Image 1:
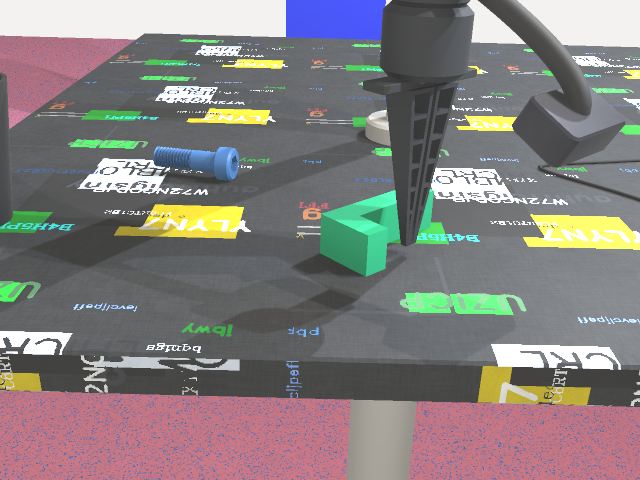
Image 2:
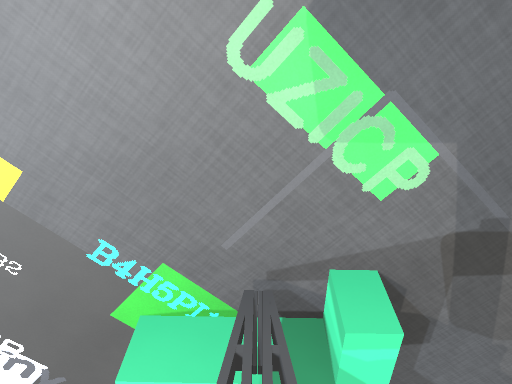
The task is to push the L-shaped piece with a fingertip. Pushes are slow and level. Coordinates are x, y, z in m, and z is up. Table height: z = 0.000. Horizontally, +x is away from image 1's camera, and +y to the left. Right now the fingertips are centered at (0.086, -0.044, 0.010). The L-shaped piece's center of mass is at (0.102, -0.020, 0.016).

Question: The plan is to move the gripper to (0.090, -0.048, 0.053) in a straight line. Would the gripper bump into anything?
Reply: No.
